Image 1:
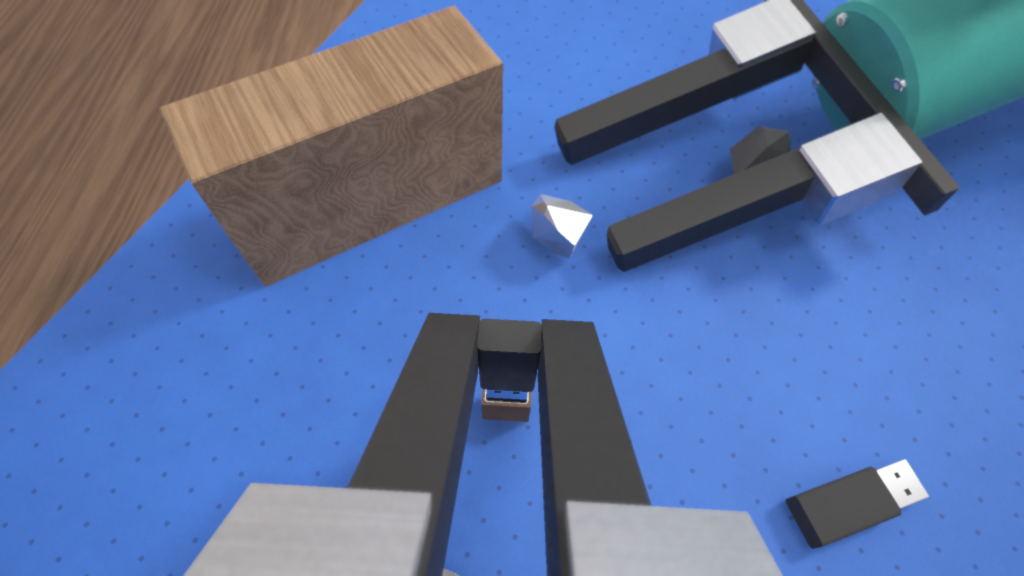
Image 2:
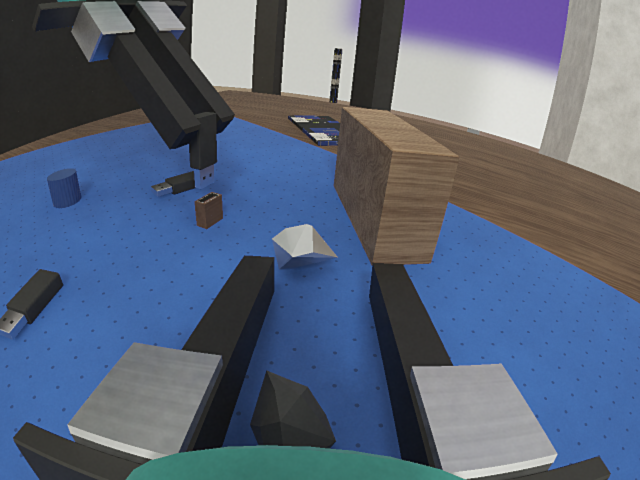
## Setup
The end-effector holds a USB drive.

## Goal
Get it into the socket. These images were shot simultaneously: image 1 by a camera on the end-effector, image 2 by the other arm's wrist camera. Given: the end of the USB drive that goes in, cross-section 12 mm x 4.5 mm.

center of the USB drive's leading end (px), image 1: (507, 391)
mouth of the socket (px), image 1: (506, 393)
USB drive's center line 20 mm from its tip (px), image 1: (508, 366)
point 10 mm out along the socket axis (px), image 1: (507, 382)
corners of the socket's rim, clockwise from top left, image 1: (486, 384), (527, 386), (526, 403), (485, 400)
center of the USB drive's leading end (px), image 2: (205, 185)
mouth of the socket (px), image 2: (208, 197)
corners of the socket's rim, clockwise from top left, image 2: (197, 201), (212, 193), (218, 194), (204, 203)
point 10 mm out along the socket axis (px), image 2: (207, 181)
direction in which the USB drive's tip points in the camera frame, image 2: [-0.09, 0.85, 0.52]
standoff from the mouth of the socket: 7.5 mm
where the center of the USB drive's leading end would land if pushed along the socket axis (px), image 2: (205, 197)
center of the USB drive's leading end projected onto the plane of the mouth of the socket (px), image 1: (506, 399)
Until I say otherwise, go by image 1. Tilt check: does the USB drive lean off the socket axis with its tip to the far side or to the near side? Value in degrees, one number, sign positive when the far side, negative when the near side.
0.0
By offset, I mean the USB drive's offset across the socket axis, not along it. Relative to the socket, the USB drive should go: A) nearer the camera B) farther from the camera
B
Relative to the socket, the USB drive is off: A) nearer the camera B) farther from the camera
A
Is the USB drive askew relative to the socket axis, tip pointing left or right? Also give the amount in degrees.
0.0°
